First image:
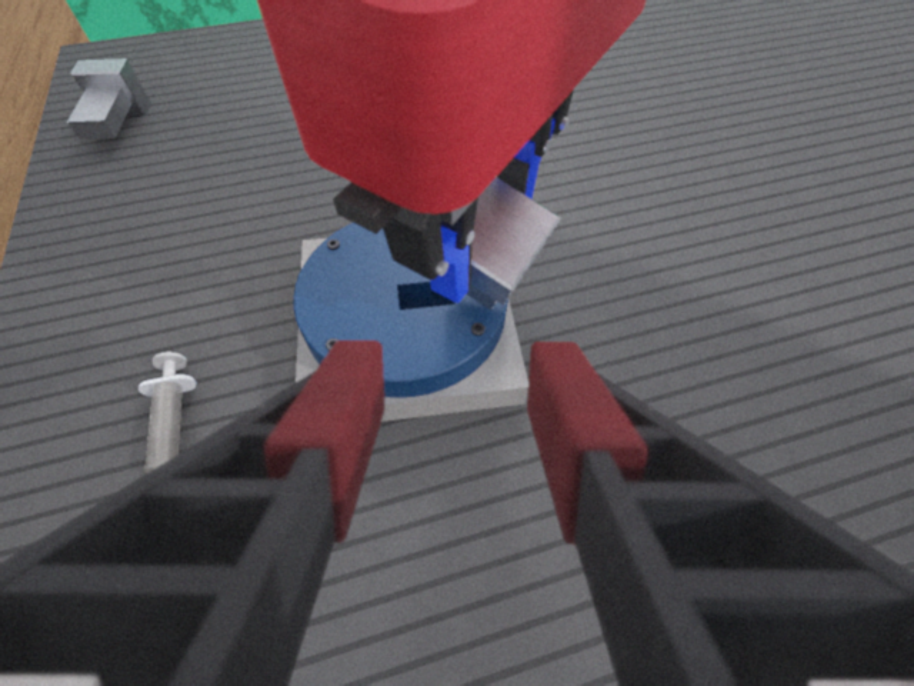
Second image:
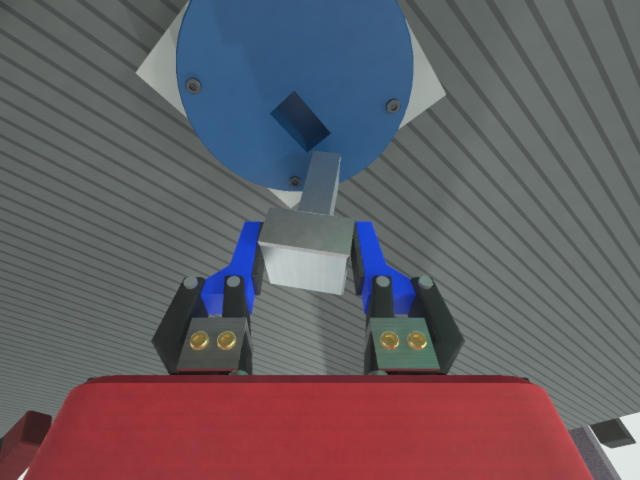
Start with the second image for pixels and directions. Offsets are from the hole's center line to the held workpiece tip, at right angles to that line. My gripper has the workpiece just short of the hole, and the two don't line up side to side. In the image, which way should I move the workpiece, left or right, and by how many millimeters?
Left, 11 mm
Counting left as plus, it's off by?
-11 mm
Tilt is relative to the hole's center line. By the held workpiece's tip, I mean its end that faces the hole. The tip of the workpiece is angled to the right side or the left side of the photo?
It is angled to the right side.
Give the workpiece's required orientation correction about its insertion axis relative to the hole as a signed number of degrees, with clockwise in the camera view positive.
-41°
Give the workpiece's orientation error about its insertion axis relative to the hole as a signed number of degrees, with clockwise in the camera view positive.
41°
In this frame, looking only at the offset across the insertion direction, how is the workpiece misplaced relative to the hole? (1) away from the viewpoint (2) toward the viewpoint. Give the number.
1
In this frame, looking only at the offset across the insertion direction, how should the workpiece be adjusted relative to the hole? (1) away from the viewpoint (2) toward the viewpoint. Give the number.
2
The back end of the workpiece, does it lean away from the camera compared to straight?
Yes
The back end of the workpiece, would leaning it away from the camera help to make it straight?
No
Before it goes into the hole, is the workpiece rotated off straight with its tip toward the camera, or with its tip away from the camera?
It's rotated with its tip toward the camera.
